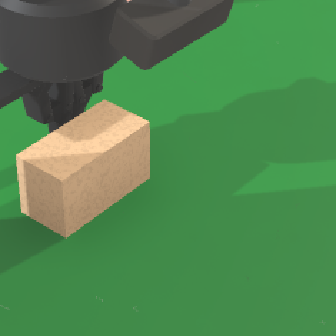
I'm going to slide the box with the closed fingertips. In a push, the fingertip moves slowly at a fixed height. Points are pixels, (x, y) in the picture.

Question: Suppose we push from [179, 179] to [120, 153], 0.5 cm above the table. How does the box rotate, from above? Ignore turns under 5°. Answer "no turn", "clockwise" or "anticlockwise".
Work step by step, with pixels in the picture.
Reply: In the picture, it goes mostly left.
The center of mass is at [85, 166]. Projected to the push's height, it's at [86, 187].
The push's line passes above the center of mass.
Pushing left, above the center of mass, turns it counterclockwise.
Answer: anticlockwise
